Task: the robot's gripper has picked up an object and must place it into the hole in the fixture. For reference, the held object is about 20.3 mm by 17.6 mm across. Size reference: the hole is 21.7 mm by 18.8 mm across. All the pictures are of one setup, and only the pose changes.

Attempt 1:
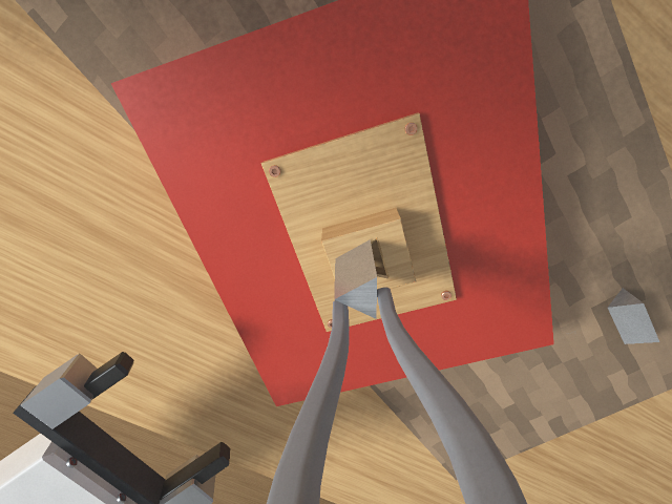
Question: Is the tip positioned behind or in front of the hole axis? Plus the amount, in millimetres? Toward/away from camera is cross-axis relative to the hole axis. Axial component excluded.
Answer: 3.3 mm in front
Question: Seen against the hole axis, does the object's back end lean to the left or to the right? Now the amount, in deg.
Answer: 0°
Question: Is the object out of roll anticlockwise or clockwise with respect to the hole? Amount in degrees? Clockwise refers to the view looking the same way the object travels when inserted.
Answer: 15° clockwise
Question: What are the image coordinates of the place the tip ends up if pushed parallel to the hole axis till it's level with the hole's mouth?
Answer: (358, 257)
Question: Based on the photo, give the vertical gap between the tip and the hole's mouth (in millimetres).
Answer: 0.2

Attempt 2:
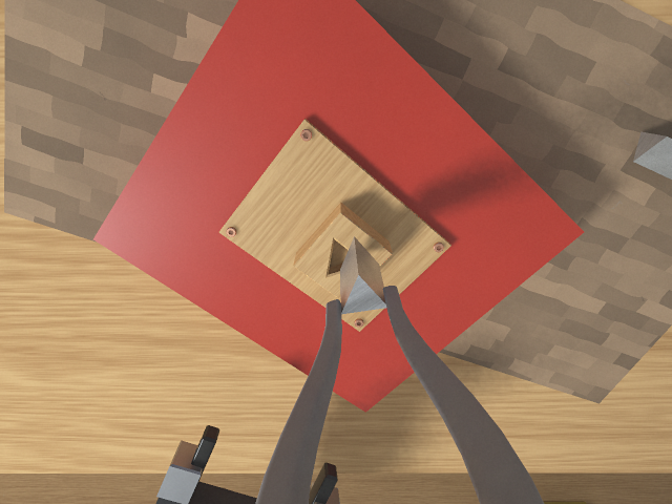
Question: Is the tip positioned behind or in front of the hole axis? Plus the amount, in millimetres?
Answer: 6.8 mm in front
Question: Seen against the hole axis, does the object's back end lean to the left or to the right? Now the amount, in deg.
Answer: 1° right
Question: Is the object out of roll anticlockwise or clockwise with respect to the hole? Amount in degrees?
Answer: 10° clockwise
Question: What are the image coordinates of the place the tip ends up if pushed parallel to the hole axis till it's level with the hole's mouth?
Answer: (356, 248)
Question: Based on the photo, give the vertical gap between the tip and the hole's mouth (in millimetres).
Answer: 11.1

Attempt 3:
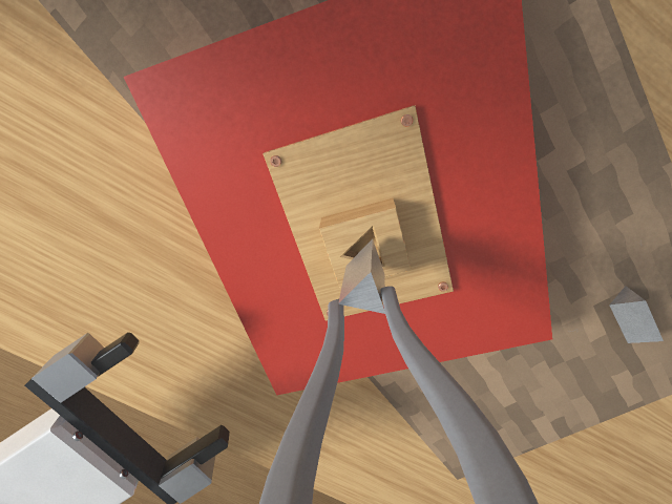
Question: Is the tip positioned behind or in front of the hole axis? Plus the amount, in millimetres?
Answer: 1.9 mm behind
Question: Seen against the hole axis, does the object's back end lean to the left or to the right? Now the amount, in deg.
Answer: 3° left
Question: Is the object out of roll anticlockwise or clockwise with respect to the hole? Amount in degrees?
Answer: 3° anticlockwise
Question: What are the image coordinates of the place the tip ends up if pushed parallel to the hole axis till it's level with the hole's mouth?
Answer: (367, 253)
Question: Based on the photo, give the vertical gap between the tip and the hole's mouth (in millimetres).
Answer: 7.7

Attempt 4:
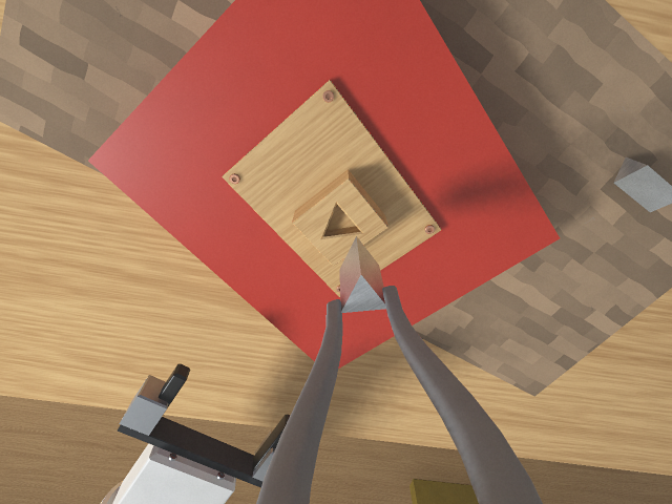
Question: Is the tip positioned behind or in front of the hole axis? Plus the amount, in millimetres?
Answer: 6.2 mm behind
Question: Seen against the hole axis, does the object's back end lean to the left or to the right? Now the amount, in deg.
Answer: 0°
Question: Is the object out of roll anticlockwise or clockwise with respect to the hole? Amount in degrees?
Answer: 3° clockwise
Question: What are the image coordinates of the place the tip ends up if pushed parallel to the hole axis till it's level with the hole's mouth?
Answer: (356, 234)
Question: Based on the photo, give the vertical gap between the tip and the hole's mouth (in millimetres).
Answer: 26.4

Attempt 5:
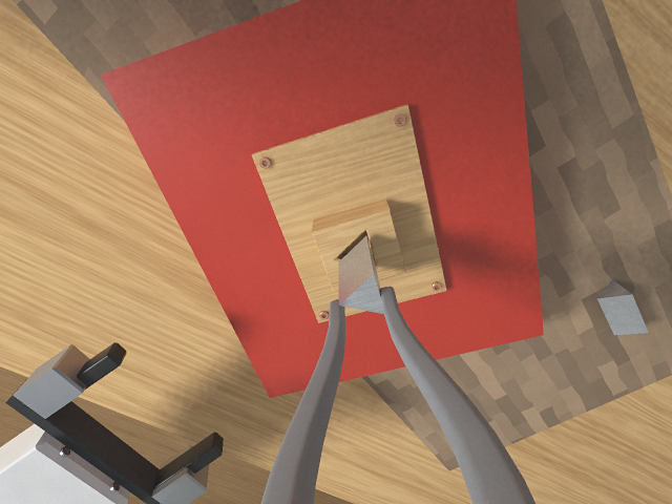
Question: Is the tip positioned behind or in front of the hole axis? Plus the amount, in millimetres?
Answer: 0.0 mm
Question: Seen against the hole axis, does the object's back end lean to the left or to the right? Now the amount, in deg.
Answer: 0°
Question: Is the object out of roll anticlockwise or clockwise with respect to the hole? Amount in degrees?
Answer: 0°
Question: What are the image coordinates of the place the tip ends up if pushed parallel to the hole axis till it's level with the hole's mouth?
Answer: (360, 253)
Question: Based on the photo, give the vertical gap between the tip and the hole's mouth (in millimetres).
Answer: 3.8

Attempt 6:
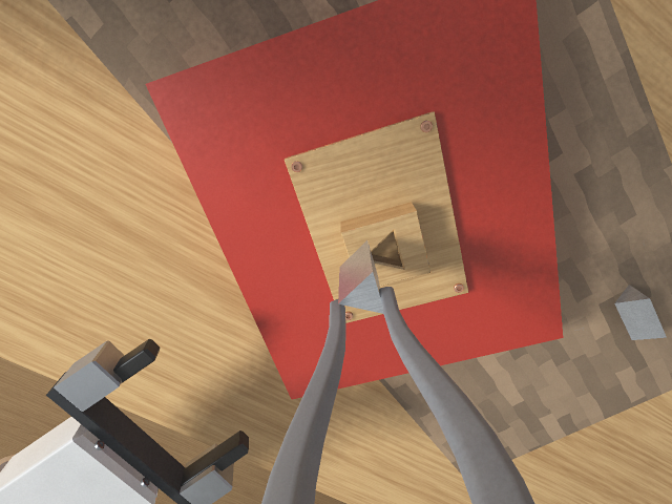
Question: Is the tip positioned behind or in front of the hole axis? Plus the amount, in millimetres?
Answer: 3.3 mm in front
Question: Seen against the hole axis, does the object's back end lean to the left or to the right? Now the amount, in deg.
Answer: 0°
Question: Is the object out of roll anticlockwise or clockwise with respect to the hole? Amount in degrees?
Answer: 0°
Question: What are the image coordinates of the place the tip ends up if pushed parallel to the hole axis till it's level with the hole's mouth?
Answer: (360, 252)
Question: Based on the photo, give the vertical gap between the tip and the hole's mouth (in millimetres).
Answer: 10.4

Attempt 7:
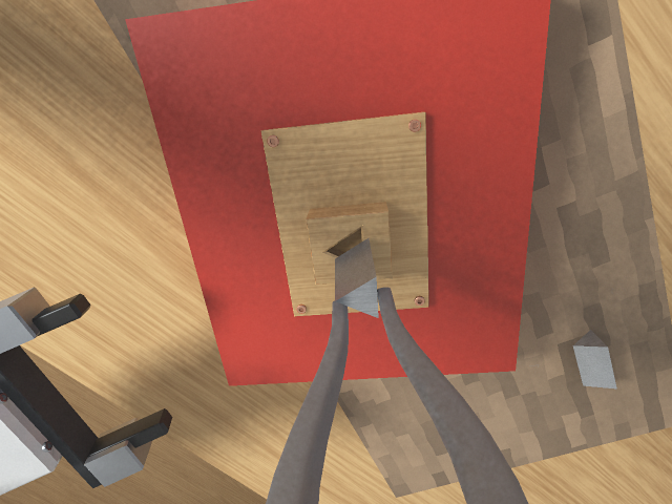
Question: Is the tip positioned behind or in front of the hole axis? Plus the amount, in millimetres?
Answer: 3.4 mm behind
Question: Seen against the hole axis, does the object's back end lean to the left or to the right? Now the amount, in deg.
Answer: 3° right
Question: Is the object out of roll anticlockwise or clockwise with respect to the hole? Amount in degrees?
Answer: 1° clockwise
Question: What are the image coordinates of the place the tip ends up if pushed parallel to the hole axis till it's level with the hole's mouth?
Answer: (358, 256)
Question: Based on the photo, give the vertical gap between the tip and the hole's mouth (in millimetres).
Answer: 0.9

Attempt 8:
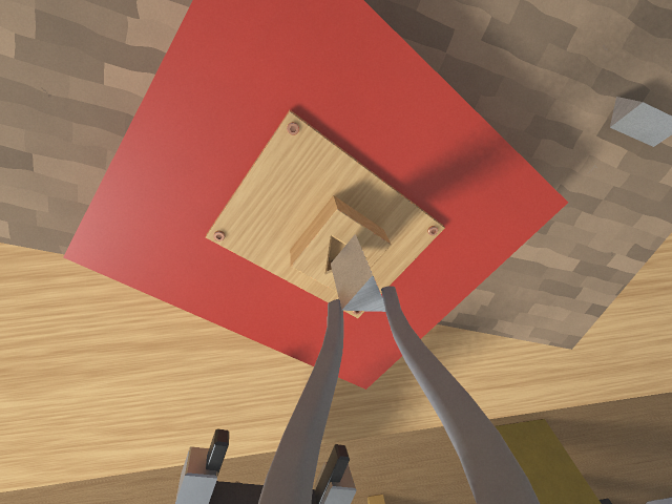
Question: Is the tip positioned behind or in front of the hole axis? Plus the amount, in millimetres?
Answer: 4.2 mm in front
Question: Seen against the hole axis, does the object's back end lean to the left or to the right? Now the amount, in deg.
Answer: 1° right
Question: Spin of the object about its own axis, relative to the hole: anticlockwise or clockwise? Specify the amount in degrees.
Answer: 30° clockwise
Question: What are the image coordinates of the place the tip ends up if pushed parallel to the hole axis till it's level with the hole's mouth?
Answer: (349, 246)
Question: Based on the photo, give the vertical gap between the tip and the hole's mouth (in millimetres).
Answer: 8.2
